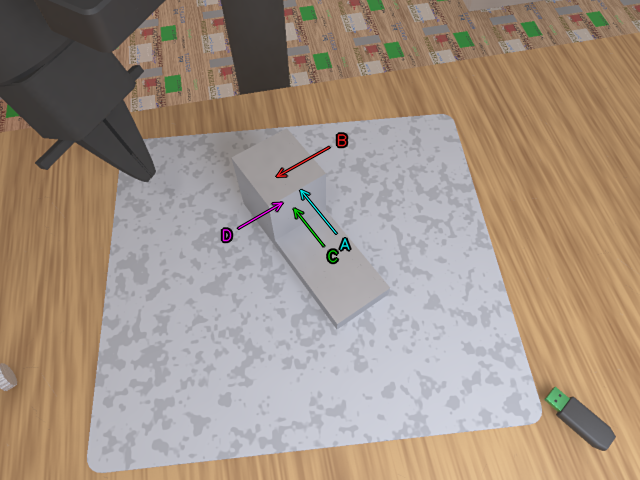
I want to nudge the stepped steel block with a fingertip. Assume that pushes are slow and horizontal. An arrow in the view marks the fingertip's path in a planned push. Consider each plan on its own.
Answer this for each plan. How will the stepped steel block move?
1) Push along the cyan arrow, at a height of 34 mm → It slides, and turns counterclockwise by about 25° (seen from above).
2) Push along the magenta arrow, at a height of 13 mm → It slides, and turns clockwise by about 25° (seen from above).
